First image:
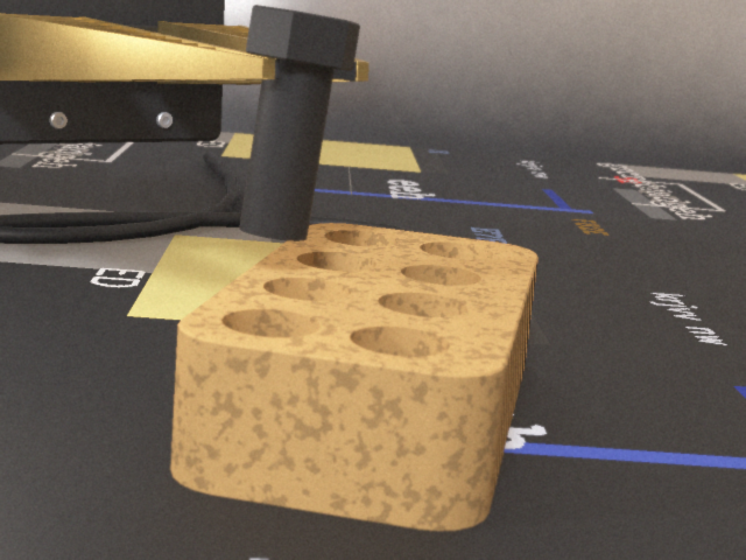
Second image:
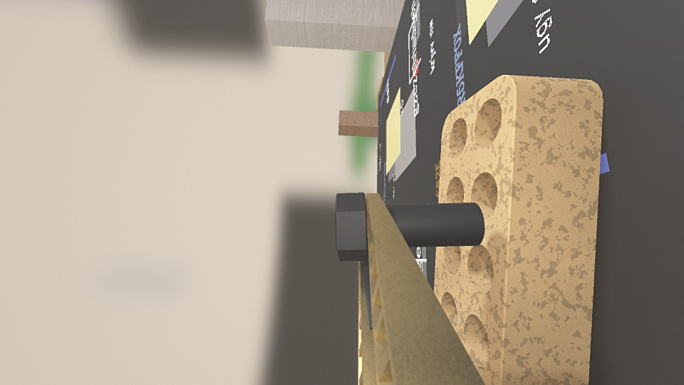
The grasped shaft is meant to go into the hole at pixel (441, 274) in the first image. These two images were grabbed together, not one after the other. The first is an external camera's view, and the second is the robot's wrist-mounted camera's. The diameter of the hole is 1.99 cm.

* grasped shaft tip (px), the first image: (273, 233)
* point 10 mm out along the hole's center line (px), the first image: (445, 235)
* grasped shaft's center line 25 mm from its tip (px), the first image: (289, 127)
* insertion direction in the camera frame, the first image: [-0.09, 0.97, 0.24]
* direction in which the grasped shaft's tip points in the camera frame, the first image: [-0.17, 0.97, 0.18]
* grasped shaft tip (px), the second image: (474, 223)
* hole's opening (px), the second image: (451, 254)
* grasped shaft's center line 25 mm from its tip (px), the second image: (405, 225)
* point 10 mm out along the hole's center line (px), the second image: (432, 253)
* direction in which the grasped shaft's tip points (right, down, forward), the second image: [1.00, -0.03, -0.05]
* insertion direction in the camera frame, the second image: [1.00, 0.05, 0.02]
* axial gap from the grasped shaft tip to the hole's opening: 9 mm
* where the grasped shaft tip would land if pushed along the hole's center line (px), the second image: (498, 225)
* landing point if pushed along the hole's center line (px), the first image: (270, 271)
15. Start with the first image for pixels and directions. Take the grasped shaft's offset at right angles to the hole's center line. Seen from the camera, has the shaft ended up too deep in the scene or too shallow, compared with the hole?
Too shallow
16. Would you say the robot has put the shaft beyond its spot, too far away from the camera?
No
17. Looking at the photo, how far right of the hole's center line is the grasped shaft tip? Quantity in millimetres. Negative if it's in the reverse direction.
-41
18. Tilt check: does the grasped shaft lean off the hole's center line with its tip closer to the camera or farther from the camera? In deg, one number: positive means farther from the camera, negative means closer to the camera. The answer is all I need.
-3.7
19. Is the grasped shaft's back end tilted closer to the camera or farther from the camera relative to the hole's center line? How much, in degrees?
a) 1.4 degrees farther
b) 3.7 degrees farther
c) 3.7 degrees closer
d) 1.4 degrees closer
b
